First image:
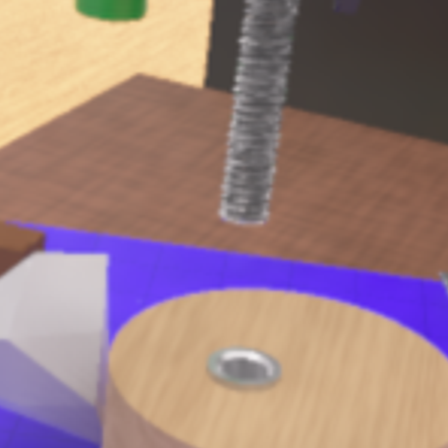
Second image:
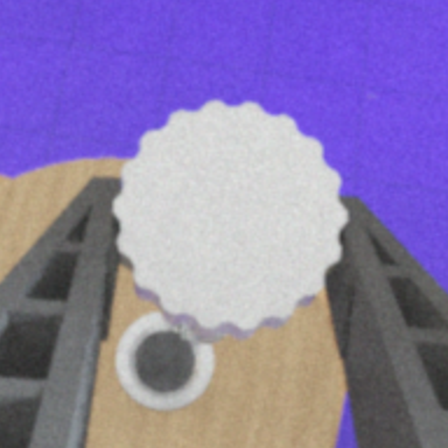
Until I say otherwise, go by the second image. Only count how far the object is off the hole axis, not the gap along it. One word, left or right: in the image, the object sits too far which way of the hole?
right
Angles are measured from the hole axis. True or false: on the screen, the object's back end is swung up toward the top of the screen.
False
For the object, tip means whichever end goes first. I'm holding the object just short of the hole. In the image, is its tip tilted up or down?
Up
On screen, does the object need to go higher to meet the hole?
Yes
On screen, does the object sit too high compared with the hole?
No
